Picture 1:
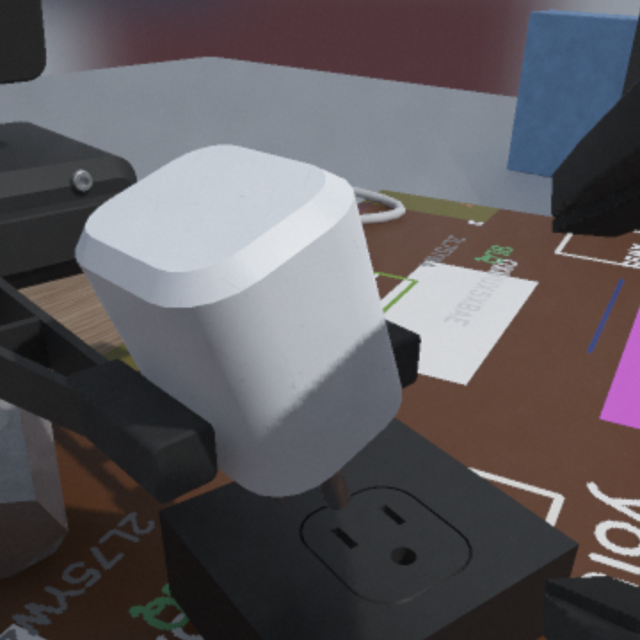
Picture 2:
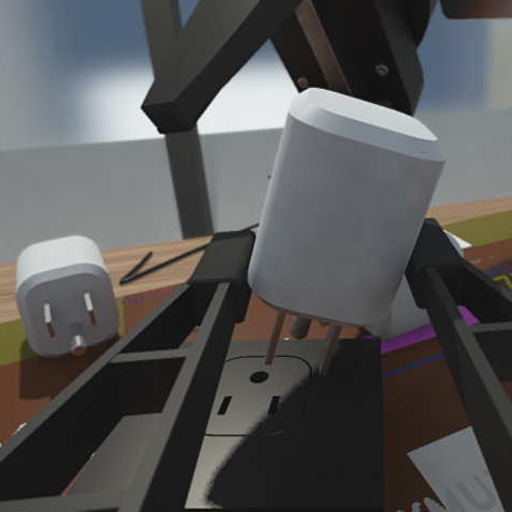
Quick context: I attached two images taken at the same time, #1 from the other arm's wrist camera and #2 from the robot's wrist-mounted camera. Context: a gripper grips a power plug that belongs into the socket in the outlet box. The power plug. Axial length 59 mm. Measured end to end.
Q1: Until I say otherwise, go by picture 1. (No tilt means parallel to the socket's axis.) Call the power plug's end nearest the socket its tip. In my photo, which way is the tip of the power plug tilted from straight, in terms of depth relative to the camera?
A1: Away from the camera
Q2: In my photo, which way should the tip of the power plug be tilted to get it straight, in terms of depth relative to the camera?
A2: Toward the camera
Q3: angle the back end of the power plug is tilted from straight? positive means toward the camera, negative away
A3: +12.7°
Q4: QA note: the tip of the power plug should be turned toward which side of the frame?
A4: Left
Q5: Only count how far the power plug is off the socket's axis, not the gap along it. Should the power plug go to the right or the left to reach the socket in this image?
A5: The right
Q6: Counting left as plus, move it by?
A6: -13.5 mm
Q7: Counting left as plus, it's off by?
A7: 13.5 mm
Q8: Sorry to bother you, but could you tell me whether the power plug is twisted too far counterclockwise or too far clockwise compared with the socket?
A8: Counterclockwise
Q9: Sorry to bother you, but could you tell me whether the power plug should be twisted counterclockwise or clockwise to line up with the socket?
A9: Clockwise
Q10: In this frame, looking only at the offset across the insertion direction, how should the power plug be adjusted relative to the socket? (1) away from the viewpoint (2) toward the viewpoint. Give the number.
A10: 1
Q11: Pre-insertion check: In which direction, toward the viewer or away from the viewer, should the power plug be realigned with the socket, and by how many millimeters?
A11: Away from the viewer, 4.9 mm
